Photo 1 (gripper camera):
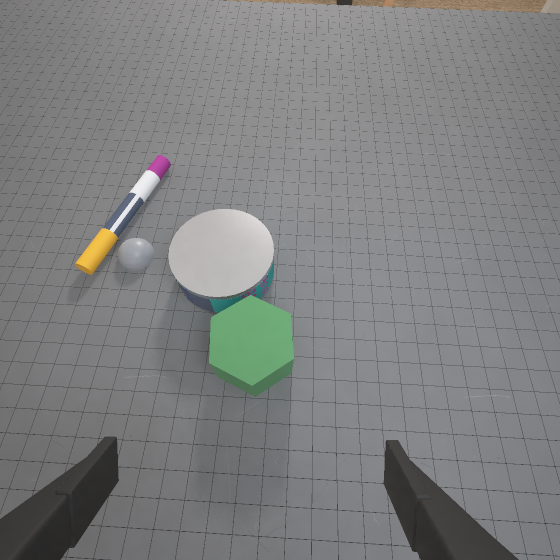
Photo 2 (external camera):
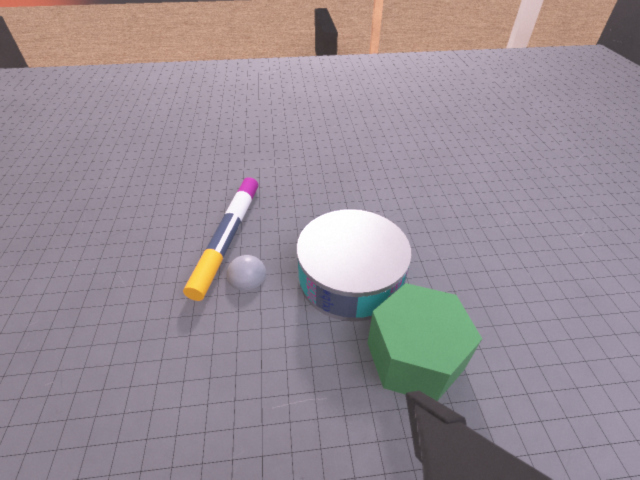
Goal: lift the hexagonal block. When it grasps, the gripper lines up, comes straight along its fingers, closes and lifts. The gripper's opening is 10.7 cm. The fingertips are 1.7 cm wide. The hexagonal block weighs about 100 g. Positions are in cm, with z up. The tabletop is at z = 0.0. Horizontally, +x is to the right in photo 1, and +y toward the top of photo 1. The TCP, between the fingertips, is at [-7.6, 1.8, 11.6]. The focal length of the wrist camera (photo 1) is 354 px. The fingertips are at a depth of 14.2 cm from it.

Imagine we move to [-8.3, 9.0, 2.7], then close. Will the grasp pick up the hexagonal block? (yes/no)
yes

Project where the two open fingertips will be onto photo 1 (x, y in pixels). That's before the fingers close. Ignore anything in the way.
[178, 350] and [327, 352]

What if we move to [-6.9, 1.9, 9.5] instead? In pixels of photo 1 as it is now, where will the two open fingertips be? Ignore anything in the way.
[152, 458] and [387, 460]

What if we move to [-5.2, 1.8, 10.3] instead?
[185, 459] and [431, 462]
